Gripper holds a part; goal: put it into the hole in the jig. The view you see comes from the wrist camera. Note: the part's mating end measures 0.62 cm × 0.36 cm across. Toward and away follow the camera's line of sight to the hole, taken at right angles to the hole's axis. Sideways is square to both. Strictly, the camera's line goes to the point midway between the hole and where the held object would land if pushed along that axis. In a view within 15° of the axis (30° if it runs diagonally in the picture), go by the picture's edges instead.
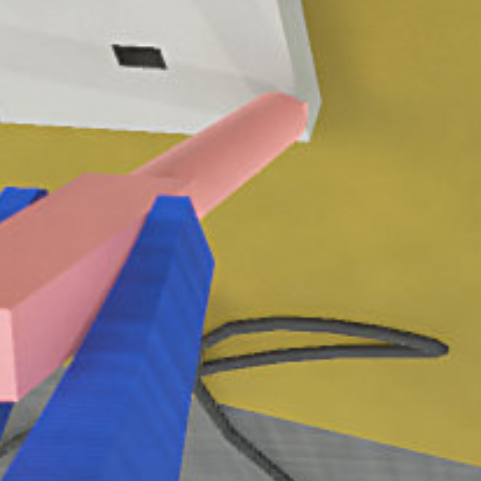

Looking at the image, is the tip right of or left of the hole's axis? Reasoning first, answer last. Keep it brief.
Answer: Tip at (287, 111), hole at (139, 57)
Gap along the axis ≈ 1.5 mm
Pushed straight in, it lands at (290, 104)
Its miss has a component of 156.9 px right
Scale that way ≈ 6.83 px/mm
Offset = 156.9 / 6.83 = 23.0 mm
Answer: Right
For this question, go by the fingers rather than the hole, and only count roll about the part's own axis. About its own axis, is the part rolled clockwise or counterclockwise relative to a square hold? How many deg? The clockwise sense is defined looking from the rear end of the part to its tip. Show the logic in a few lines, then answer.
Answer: Across its tip, its midline runs from (287, 100) to (287, 121)
Square in the fingers, that would run from (287, 100) to (287, 121)
So it's rolled about 0°
Answer: 0 deg
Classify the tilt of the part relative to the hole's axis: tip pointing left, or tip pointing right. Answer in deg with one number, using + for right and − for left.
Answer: +15
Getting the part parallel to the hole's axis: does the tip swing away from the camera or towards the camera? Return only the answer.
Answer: Towards
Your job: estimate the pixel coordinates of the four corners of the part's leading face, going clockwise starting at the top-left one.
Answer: (268, 99), (307, 101), (307, 123), (268, 120)
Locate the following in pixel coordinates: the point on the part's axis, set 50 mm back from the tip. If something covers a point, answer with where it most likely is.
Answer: (145, 211)
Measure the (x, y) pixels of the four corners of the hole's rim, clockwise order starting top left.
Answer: (112, 45), (159, 48), (166, 69), (120, 65)
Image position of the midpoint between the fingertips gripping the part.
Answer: (118, 219)
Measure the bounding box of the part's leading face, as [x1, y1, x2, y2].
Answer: [268, 99, 307, 123]
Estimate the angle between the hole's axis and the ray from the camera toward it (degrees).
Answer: 49 deg
